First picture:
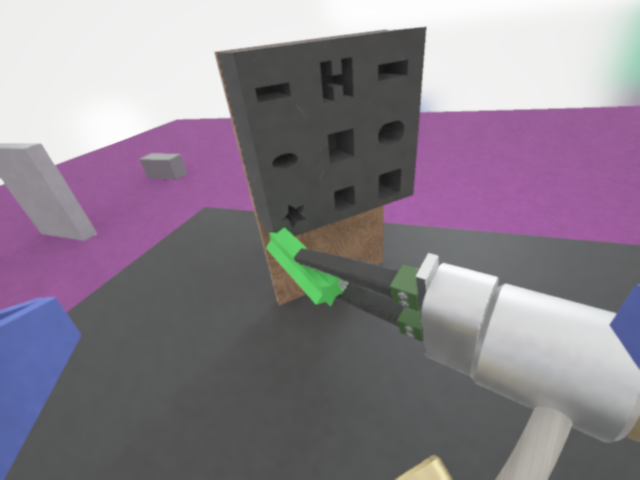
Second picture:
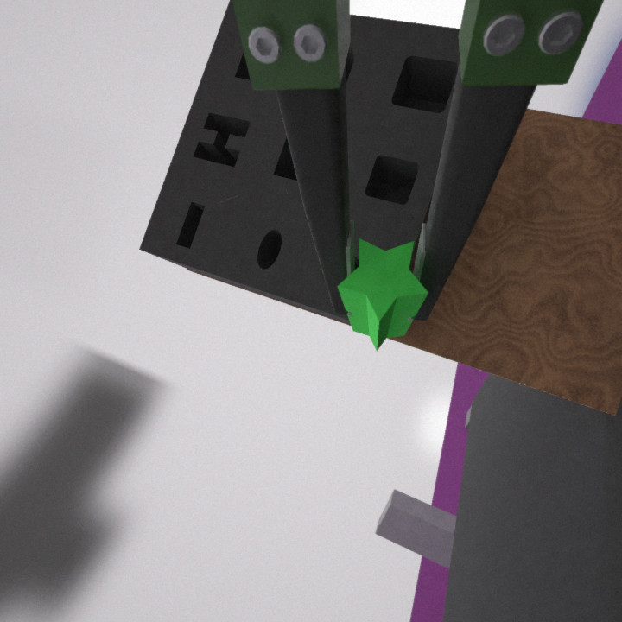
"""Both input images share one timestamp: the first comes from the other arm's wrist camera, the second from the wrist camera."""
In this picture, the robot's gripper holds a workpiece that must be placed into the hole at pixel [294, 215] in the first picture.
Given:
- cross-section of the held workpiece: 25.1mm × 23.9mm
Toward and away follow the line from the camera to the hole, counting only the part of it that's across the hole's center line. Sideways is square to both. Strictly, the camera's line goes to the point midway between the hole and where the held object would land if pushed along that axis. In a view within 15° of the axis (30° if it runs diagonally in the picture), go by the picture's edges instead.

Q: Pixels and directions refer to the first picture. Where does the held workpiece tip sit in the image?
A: (278,240)

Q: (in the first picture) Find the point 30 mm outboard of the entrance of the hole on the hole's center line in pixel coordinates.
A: (308,229)

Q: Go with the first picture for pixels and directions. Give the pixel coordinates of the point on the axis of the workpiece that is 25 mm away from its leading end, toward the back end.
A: (290,252)

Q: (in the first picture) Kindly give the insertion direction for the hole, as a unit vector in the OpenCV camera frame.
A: [-0.44, -0.48, 0.76]

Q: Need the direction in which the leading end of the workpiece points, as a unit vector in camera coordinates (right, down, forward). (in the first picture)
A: [-0.54, -0.47, 0.70]

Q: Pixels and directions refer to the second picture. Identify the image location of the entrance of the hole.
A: (358,276)

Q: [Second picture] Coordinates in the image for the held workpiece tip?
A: (378,325)

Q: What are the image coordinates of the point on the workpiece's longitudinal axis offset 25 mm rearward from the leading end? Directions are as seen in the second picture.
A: (379,316)

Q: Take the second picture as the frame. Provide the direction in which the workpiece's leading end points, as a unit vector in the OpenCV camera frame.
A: [0.16, 0.20, 0.97]

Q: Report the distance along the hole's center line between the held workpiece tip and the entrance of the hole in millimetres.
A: 2.2 mm

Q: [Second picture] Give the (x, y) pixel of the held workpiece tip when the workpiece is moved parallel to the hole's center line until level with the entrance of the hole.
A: (379,325)

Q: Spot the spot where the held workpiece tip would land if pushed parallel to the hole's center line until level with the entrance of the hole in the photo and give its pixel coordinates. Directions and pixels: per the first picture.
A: (277,238)

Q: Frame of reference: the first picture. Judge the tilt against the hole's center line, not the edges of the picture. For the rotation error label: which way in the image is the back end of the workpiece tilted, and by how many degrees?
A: Right, 5°

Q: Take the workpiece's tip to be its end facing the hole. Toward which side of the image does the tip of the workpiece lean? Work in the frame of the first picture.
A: Left

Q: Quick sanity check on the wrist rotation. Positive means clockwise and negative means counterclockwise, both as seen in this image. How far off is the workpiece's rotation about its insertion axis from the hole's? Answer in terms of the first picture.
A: -14°

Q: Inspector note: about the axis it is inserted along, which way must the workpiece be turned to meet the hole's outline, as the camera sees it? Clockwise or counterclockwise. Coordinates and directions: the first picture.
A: clockwise

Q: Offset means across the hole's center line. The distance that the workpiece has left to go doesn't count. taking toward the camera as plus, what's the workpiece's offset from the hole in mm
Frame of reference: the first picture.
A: -7.8 mm

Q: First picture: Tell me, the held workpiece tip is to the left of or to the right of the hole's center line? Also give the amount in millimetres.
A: 26.4 mm left

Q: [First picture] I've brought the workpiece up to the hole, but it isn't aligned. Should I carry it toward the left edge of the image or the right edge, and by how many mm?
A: The right edge, 26.4 mm

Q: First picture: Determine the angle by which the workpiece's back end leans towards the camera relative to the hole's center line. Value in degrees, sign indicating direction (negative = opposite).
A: -4
